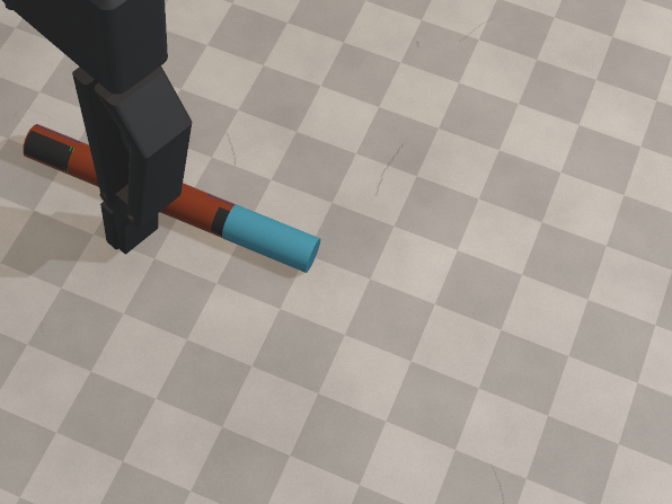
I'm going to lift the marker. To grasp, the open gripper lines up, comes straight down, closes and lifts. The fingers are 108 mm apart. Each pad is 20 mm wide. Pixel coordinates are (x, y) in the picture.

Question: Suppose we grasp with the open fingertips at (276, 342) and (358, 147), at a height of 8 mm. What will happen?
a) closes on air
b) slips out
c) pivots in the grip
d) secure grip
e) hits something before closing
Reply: d
